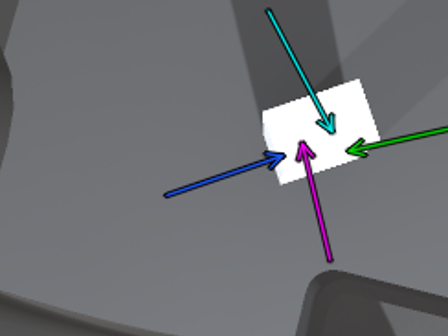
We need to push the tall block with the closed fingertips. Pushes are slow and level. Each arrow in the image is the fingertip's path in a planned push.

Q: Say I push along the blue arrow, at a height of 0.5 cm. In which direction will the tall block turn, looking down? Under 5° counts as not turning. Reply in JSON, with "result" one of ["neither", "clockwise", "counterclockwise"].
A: {"result": "neither"}

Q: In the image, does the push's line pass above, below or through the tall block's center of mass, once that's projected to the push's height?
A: Through it

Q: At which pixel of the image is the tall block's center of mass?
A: (315, 137)
